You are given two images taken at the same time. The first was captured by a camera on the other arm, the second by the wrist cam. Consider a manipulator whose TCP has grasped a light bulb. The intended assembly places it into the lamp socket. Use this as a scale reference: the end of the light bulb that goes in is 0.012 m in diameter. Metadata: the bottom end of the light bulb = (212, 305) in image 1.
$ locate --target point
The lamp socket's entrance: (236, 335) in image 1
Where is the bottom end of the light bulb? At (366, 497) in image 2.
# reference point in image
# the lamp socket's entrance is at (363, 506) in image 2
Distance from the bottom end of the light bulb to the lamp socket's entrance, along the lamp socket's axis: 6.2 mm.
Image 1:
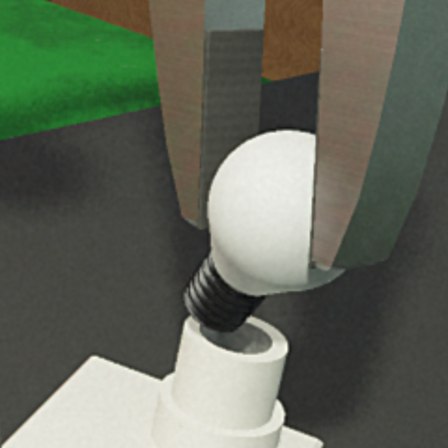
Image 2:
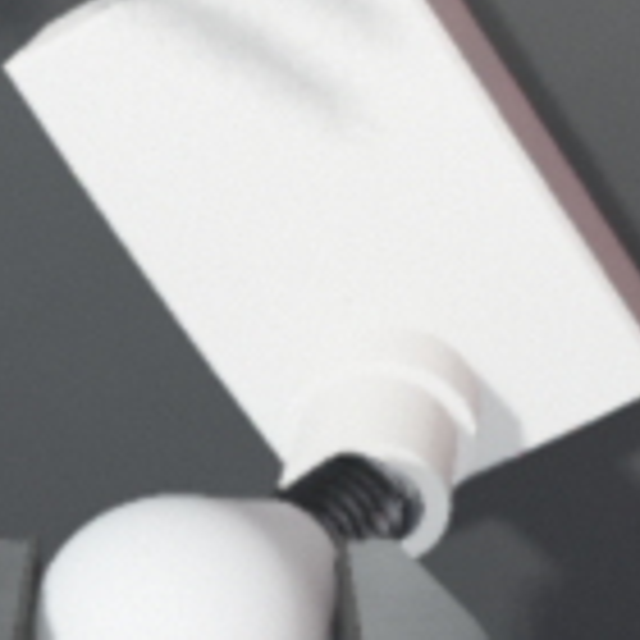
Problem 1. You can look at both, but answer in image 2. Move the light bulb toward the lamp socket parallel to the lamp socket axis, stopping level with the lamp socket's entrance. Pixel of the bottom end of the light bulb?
(374, 463)
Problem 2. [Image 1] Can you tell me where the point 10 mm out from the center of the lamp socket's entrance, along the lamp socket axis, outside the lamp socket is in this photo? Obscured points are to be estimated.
(247, 283)
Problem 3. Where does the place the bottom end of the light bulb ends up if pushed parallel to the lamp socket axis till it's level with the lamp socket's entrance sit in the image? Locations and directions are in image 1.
(205, 337)
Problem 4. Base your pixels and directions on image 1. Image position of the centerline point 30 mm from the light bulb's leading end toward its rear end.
(298, 198)
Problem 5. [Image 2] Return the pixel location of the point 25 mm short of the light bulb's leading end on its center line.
(195, 619)
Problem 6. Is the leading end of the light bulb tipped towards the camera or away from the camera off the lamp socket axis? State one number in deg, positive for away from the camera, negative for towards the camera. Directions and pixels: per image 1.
22.2
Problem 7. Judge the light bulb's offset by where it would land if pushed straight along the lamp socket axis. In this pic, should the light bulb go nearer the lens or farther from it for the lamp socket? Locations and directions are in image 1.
Farther
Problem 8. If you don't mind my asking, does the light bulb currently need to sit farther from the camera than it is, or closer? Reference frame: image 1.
farther
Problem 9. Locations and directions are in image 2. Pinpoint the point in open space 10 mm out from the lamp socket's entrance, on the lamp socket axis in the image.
(349, 563)
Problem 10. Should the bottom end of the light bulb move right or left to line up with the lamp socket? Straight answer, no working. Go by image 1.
right
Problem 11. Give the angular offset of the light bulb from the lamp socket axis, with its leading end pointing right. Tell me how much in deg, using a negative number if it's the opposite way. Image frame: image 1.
-18.6
